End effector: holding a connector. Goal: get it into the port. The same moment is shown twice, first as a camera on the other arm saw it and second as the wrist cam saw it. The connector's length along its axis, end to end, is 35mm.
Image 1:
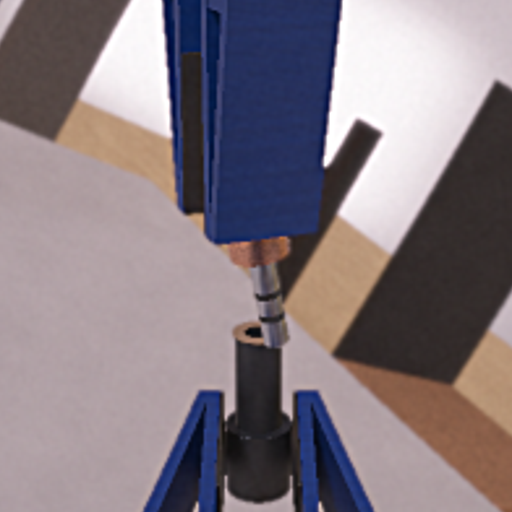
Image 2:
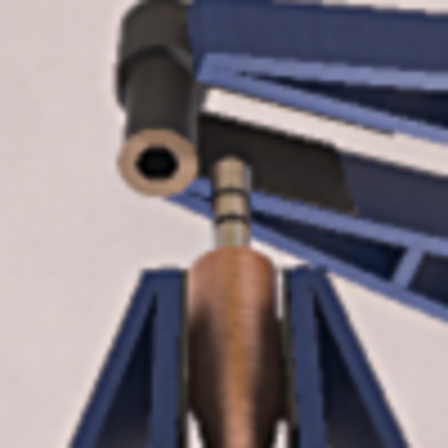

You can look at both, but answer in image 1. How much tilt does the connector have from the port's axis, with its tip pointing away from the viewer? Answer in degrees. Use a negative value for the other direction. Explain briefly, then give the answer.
If it were straight, the connector would be seen about 63° from end-on
It's seen about 59° from end-on
Its back end leans 63 - 59 = 4° toward the viewer, so its tip points away from the viewer
So: 4

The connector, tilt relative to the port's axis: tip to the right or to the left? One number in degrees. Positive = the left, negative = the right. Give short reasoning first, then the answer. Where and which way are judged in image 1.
Tip at [277, 343]
10 mm back along its center line: [264, 279]
If it were straight, that would be at [278, 276]
The difference has a component of 13.3 px to the left
At about 7.64 px/mm, that's 13.3 / 7.64 = 1.7 mm
Its back end leans asin(1.7 / 10) = 10° that way, so its tip points to the right
So: -10

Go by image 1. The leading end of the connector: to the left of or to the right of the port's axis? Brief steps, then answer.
Tip at [277, 343], port at [258, 332]
Gap along the axis ≈ 1.4 mm
Pushed straight in, it lands at [277, 352]
Its miss has a component of 19.0 px to the right
Scale that way ≈ 7.26 px/mm
Offset = 19.0 / 7.26 = 2.6 mm
So: Right

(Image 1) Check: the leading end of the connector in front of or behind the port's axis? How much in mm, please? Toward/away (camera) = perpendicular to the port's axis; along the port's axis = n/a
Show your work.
Image 1: tip at [277, 343], port at [258, 332]
Image 2: tip at [229, 169], port at [157, 163]
Let g be the gap along the axis, d the offset away from image 1's camera, and s the offset to the right in image 1
s ≈ 2.6 mm
In image 1 it looks -1.5 mm out along the axis: 0.9 g + 0.44 d = -1.5
In image 2 it looks 6.8 mm across the axis (right is positive): -0.95 d + 0.3 s = 6.8
Solving: g = 1.4 mm, d = -6.3 mm
So: 6.3 mm in front
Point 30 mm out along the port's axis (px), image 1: [258, 128]
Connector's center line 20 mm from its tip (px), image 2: [234, 327]
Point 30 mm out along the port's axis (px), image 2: [146, 358]
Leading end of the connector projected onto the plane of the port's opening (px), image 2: [229, 162]
